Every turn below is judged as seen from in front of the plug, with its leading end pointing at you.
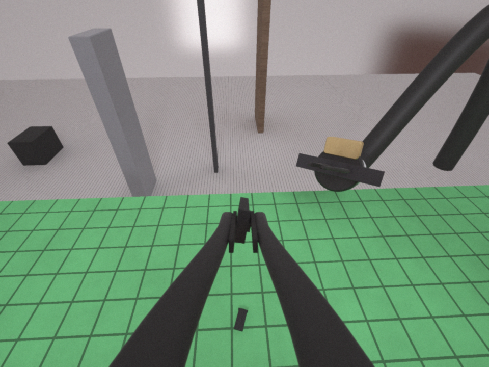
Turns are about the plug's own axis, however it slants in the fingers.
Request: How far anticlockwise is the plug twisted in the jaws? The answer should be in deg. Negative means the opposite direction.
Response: +10.3

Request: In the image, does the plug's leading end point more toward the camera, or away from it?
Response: away

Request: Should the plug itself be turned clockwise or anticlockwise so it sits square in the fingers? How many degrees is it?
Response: clockwise, 10.3 degrees
